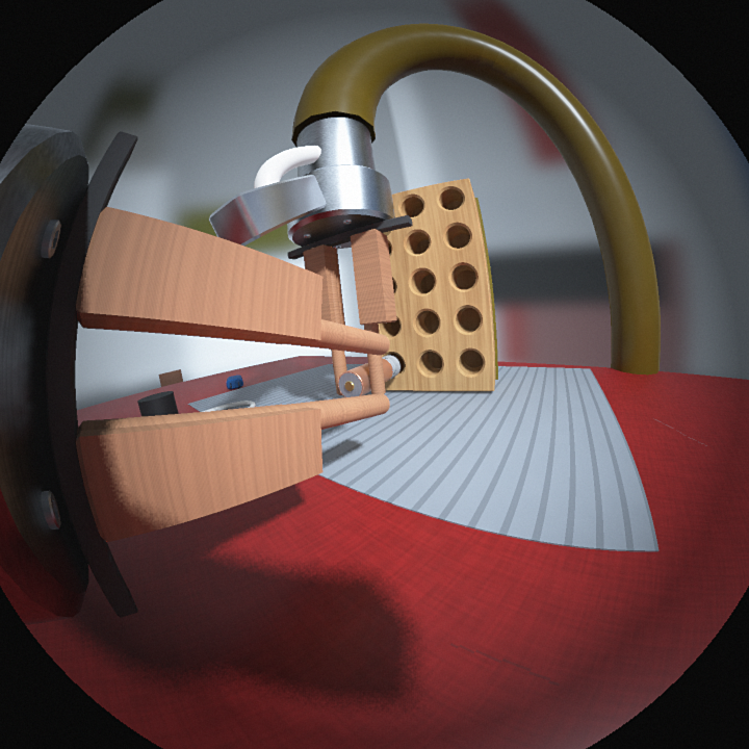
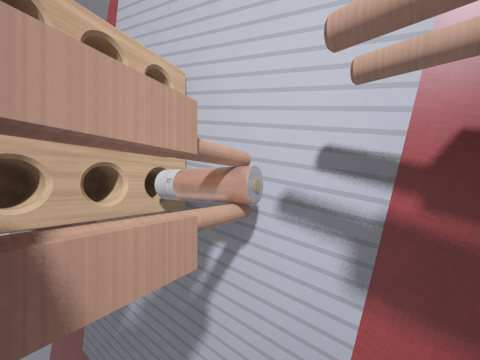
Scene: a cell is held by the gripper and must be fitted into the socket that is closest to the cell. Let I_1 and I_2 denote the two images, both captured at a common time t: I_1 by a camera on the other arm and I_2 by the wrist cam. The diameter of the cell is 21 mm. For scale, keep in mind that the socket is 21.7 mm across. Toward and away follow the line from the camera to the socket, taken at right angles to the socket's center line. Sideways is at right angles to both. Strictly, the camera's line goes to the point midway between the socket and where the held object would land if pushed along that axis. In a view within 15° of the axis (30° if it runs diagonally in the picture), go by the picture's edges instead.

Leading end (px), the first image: (389, 366)
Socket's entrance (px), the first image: (392, 364)
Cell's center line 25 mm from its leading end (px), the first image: (378, 372)
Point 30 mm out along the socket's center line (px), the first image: (379, 371)
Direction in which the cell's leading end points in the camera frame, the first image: [0.45, -0.22, 0.87]
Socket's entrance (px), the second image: (160, 184)
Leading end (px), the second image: (166, 184)
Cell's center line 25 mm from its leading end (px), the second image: (193, 184)
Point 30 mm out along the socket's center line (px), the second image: (191, 184)
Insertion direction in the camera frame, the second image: [-0.86, 0.00, 0.51]
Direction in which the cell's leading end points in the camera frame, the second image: [-0.86, -0.01, 0.51]
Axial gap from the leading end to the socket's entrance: 7 mm
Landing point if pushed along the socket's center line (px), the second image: (160, 184)
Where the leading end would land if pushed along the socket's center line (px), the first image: (392, 365)

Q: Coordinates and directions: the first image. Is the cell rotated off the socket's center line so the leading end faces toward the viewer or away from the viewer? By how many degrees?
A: 0°

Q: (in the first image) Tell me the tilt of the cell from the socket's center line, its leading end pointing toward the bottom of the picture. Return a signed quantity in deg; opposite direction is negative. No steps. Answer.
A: 0
